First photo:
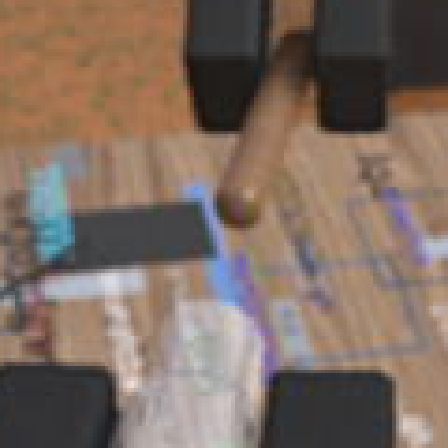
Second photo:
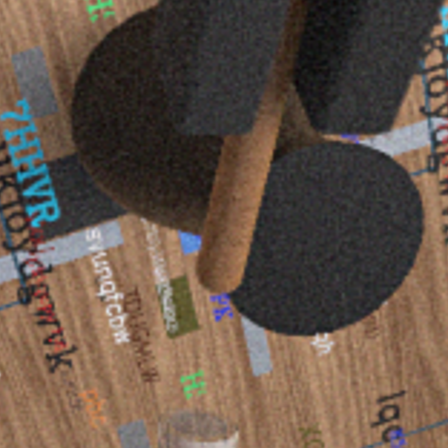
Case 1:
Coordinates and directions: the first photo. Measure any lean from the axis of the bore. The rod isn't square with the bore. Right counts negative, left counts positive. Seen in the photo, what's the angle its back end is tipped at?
-6°
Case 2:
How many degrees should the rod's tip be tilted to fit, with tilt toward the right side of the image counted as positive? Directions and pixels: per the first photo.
6°
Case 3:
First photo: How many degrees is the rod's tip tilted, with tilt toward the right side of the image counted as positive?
-6°
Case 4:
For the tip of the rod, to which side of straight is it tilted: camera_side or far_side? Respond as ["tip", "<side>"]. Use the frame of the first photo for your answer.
["tip", "far_side"]
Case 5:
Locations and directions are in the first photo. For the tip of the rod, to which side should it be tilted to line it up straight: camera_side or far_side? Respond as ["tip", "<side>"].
["tip", "camera_side"]
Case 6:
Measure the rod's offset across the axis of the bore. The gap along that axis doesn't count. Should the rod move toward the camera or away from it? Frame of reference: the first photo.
away
